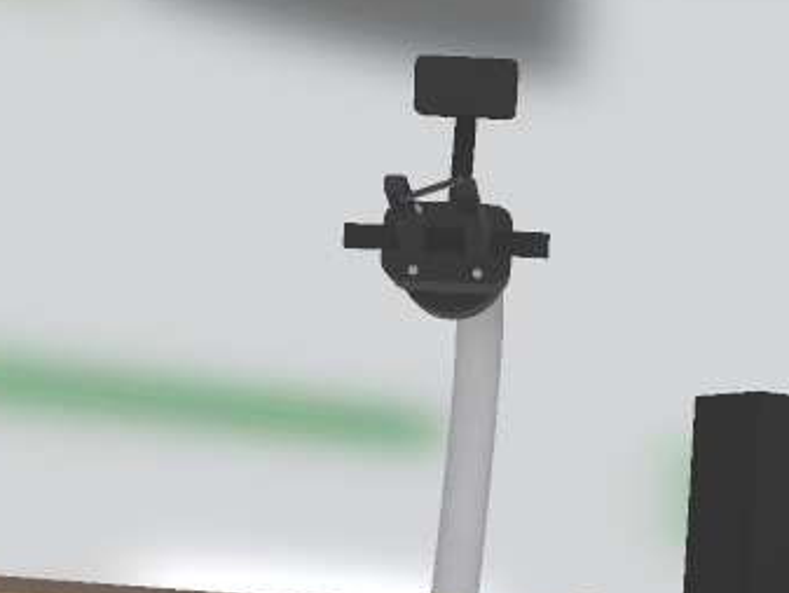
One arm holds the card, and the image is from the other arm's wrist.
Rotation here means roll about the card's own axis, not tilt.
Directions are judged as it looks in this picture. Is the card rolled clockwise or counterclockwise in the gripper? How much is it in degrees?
counterclockwise, 21°
